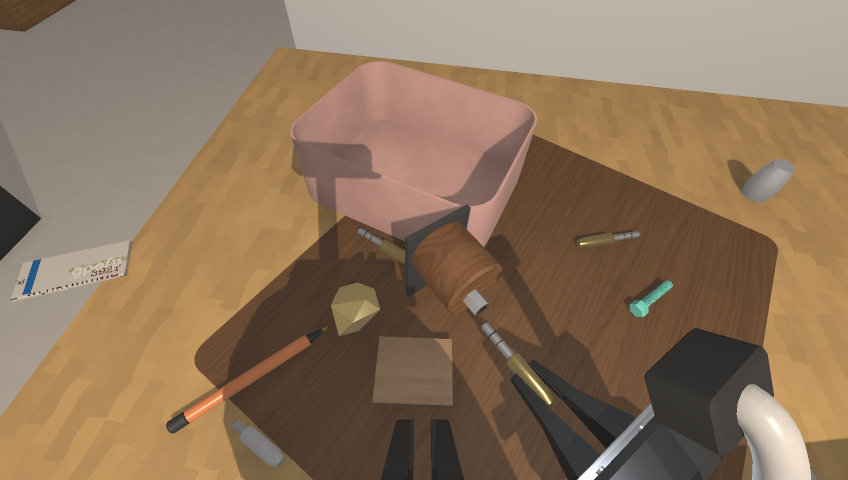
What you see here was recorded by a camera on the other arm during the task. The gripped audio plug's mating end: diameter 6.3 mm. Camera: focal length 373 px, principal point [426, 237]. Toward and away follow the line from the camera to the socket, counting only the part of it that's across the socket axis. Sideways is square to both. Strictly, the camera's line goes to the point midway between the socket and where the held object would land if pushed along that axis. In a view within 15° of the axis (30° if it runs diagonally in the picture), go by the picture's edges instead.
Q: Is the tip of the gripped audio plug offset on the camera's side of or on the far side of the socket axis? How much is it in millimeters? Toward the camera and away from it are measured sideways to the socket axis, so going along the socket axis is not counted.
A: Hard to tell from this view: probably between 4 mm to the far side and 17 mm to the far side. I'd look again from closer, or from another side.
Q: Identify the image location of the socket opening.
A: [482, 309]
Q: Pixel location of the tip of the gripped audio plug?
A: [483, 324]
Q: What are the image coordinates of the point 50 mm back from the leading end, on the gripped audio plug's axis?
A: [532, 382]
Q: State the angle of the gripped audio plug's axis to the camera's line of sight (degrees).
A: 77.6 degrees
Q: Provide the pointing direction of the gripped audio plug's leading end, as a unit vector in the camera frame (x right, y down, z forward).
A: [-0.58, -0.67, 0.47]
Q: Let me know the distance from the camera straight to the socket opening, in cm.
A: 27.6 cm
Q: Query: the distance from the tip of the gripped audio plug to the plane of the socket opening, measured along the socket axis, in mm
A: 7 mm
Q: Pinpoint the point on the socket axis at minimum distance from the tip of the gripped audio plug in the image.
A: [488, 317]
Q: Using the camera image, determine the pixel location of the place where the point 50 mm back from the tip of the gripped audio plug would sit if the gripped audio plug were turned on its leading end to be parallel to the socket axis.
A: [532, 382]
